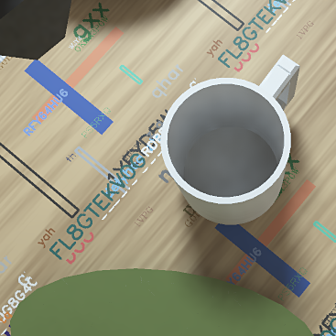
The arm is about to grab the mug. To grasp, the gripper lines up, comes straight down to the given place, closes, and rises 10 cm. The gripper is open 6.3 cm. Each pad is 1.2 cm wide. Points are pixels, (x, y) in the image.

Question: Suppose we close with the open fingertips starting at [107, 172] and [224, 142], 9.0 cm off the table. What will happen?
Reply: The fingers miss it, and close on air.
